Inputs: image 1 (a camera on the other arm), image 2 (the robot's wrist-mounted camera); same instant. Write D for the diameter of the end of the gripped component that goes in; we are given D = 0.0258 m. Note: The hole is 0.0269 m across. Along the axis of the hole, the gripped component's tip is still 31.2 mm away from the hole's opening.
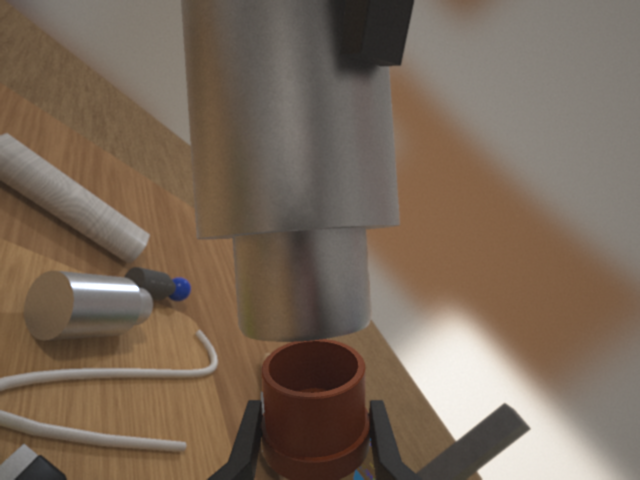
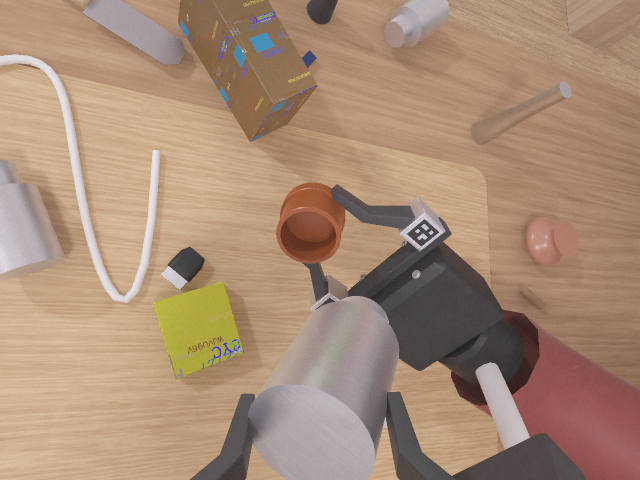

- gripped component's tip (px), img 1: (306, 325)
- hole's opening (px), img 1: (313, 364)
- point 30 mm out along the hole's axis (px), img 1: (309, 270)
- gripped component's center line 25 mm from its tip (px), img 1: (297, 197)
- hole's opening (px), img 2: (308, 236)
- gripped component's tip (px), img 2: (360, 321)
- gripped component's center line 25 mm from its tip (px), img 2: (345, 355)
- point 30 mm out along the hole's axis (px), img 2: (300, 272)
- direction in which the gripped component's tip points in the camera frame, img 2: [0.31, -0.33, 0.89]
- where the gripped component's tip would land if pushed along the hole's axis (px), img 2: (359, 279)
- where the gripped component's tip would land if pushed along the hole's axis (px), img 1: (311, 456)
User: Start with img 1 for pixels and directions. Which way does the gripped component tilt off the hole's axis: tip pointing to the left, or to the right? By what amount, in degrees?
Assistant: right, 2 deg
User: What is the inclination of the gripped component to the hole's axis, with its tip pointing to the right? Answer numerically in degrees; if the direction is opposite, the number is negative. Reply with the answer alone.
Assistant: 2
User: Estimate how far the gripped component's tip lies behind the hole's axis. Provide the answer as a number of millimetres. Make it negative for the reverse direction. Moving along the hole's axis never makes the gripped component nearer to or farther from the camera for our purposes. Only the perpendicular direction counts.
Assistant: -34.8
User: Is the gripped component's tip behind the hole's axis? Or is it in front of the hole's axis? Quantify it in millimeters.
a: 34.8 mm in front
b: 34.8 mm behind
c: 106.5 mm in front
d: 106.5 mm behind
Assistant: a
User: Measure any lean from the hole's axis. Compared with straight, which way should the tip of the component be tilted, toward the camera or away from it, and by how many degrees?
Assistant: Away from the camera, 16°
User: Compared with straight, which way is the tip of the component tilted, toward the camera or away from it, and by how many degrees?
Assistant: Toward the camera, 16°
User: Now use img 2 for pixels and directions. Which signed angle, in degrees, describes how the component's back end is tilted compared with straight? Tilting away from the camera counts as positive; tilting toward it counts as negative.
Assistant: -8°
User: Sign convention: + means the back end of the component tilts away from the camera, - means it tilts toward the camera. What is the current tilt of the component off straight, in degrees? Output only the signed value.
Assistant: -8
